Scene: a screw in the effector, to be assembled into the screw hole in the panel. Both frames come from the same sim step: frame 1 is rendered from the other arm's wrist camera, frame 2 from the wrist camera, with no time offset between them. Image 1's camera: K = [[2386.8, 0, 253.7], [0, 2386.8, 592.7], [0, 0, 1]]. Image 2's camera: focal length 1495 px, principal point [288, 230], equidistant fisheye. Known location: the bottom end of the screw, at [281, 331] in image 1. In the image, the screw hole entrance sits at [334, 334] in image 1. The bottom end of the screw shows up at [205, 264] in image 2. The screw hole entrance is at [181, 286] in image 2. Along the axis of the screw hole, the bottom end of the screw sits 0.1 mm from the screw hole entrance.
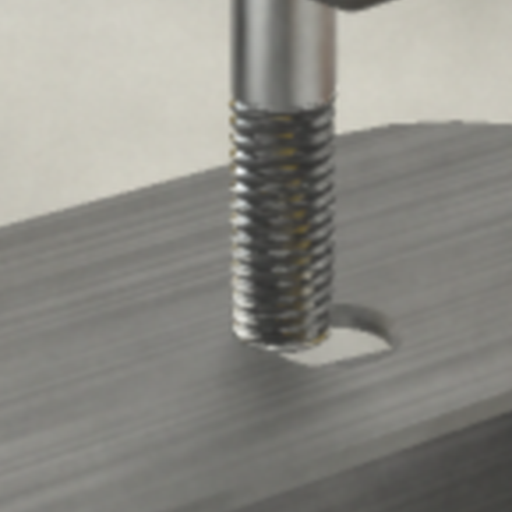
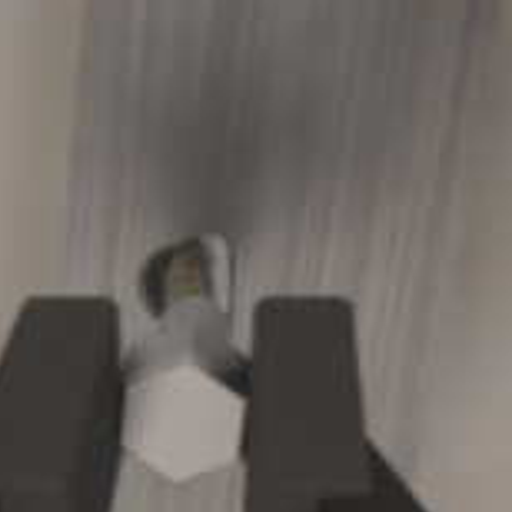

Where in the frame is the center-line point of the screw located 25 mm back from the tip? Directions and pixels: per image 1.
[283, 17]

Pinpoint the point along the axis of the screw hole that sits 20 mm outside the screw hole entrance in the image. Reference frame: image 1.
[339, 87]

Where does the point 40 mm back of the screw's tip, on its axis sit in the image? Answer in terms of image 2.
[183, 418]

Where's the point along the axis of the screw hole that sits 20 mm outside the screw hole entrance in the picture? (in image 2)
[168, 356]

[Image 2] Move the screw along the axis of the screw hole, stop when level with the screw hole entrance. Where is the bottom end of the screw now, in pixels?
[205, 263]

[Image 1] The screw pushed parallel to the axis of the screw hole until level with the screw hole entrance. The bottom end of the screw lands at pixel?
[281, 333]

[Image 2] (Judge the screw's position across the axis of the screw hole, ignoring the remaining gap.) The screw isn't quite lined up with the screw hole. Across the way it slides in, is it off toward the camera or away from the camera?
toward

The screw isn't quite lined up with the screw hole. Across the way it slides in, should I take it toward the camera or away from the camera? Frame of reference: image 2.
away
